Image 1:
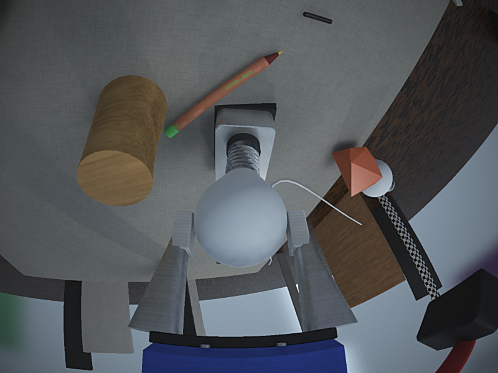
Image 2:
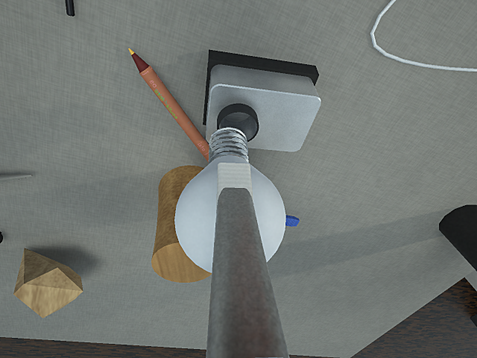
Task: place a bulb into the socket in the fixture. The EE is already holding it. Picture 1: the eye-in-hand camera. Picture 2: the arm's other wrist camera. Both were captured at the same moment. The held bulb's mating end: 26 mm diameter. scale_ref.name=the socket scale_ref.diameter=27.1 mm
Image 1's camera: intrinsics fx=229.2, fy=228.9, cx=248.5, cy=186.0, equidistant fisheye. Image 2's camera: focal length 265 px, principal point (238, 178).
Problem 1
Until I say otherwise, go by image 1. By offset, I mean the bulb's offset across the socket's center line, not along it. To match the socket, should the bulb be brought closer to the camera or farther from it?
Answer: Farther
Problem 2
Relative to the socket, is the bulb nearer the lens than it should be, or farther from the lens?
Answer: Nearer
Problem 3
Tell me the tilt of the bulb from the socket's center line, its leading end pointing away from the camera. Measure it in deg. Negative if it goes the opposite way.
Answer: 0
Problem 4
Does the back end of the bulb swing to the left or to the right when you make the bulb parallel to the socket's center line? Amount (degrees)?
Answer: Right, 3°
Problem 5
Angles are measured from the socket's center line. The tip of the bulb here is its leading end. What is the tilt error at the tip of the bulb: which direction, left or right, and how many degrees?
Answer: Right, 3°
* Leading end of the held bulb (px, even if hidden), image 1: (243, 156)
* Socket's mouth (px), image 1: (243, 152)
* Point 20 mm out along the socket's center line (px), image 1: (243, 169)
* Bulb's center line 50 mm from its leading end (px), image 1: (240, 208)
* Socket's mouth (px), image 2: (238, 128)
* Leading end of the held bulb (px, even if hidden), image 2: (228, 140)
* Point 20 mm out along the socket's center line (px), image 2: (239, 147)
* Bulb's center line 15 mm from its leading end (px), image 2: (228, 157)
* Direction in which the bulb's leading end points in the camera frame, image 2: [-0.05, -0.78, 0.62]
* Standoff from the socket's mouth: 13.3 mm
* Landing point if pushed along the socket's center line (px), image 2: (227, 128)
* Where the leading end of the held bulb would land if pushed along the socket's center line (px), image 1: (243, 146)
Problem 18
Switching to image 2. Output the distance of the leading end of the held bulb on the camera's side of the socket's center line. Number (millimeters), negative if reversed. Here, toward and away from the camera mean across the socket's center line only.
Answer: +0.5
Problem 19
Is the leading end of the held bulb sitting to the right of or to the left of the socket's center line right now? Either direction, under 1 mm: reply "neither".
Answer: Left
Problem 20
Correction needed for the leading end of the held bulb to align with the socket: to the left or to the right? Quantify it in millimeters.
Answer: Right, 7.4 mm
